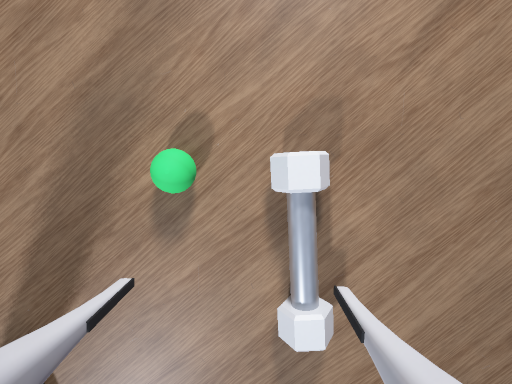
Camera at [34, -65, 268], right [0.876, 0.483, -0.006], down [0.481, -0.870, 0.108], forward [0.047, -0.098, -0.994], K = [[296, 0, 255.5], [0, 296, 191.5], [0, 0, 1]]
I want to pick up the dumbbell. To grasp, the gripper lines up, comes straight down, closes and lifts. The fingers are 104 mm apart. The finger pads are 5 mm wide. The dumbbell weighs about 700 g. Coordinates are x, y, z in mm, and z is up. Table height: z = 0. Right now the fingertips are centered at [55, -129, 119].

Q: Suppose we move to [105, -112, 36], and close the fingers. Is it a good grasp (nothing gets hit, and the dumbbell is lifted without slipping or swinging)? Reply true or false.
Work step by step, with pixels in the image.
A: Open fingertips: [242, 251] and [371, 255]
Their height above the table: 36 mm
Way in: clear.
Between the pads: nothing. They close 3 mm short of it.
Answer: false

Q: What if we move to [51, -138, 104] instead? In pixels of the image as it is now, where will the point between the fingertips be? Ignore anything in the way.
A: [222, 284]

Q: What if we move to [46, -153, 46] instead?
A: [216, 267]

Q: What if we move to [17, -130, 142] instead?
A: [152, 269]

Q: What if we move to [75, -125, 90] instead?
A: [270, 275]
